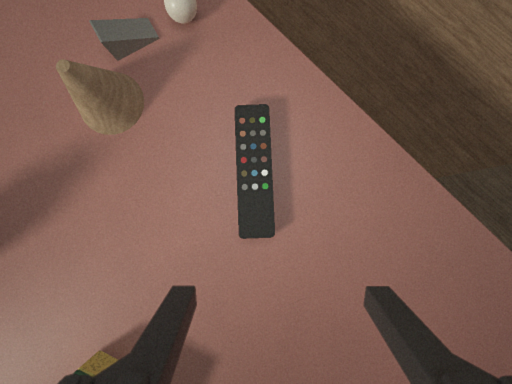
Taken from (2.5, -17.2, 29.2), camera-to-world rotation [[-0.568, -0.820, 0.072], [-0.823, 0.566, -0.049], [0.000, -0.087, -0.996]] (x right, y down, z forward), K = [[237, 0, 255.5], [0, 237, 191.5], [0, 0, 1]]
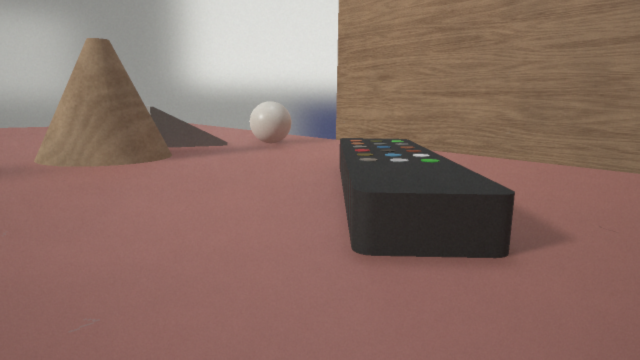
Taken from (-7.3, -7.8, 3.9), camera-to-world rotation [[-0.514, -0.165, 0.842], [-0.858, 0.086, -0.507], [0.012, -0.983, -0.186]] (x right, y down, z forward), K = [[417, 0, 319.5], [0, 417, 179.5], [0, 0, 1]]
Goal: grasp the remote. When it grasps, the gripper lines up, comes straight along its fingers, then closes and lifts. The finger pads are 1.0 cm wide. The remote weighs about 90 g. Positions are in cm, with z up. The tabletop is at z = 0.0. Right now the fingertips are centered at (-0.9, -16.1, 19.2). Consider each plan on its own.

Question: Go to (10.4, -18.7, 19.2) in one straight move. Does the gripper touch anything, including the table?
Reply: No

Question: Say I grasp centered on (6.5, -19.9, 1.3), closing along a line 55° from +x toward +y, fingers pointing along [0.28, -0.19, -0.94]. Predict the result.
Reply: It's held firmly, and lifts cleanly.

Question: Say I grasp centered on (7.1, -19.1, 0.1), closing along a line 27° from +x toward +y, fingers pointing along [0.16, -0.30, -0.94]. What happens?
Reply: A finger hits the remote on the way in.
